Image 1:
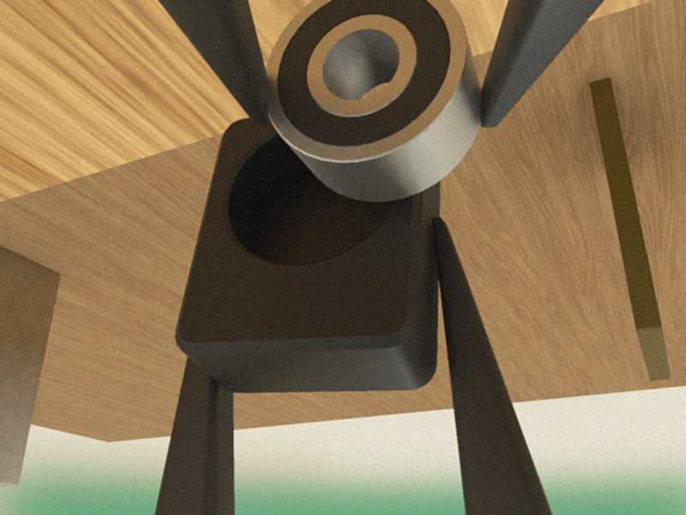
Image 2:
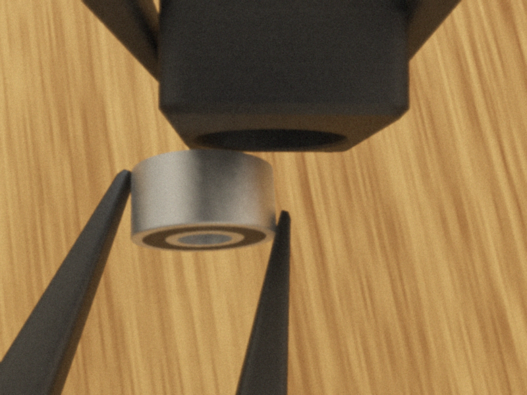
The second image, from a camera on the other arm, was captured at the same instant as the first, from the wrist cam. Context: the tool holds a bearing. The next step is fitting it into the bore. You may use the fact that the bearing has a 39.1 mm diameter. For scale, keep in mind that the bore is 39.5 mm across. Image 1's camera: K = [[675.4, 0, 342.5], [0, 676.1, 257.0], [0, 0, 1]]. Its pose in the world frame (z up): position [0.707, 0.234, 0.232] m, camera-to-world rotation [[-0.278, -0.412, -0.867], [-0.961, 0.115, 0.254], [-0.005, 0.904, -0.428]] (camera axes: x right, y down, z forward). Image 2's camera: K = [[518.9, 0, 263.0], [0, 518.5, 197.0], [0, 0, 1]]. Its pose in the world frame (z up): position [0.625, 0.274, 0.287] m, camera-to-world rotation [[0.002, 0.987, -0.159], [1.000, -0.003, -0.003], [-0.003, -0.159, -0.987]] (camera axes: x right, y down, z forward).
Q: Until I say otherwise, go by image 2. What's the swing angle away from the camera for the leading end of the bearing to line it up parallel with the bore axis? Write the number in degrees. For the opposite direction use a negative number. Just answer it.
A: -14
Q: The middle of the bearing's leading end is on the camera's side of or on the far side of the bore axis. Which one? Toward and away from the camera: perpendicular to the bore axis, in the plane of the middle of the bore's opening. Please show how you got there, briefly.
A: Image 2: leading end at (203, 174), bore at (270, 141)
Image 1: leading end at (387, 114), bore at (310, 184)
Let g be the gap along the axis, d the offset away from image 2's camera, and s the offset to the right in image 2
s ≈ -18.2 mm
In image 2 it looks 9.0 mm out along the axis: 0.99 g + 0.14 d + 0.01 s = 9.0
In image 1 it looks 5.5 mm out along the axis: 0.68 g + 0.65 d + 0.34 s = 5.5
Solving: g = 7.9 mm, d = 9.7 mm
=> far side
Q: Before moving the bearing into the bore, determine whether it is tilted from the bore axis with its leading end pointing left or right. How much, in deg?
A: 2° left
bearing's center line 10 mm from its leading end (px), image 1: (373, 88)
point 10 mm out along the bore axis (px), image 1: (295, 154)
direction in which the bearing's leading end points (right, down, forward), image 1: [0.33, 0.30, 0.90]
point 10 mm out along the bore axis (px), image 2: (270, 179)
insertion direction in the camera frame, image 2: [0.00, -1.00, 0.04]
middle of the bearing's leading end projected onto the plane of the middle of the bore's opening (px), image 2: (203, 146)
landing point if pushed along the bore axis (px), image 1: (395, 139)
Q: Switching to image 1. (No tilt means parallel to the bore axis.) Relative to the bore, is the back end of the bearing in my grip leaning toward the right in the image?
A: No
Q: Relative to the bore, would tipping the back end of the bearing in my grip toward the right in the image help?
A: Yes
